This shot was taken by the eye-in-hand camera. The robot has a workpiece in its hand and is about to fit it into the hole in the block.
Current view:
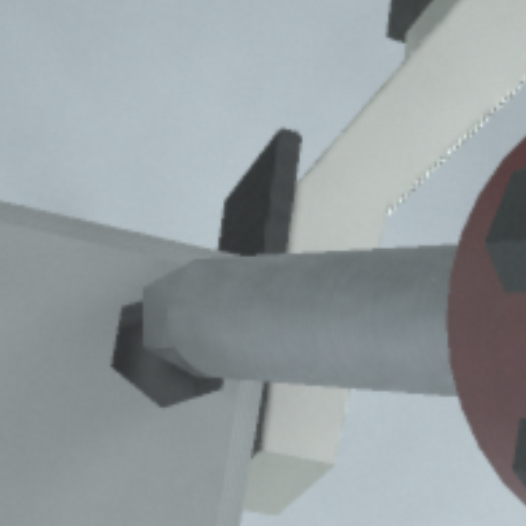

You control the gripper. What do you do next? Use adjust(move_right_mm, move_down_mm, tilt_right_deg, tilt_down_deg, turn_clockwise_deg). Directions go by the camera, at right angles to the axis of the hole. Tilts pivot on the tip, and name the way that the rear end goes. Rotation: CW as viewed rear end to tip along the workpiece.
adjust(-1.2, 2.5, -3, -12, 12)
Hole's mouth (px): (172, 348)
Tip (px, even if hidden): (193, 317)
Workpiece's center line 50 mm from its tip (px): (417, 320)
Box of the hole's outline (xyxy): [112, 291, 230, 406]
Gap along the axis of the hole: 0.10 cm
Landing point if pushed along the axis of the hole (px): (190, 320)
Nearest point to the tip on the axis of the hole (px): (175, 345)
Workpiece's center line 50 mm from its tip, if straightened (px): (385, 149)
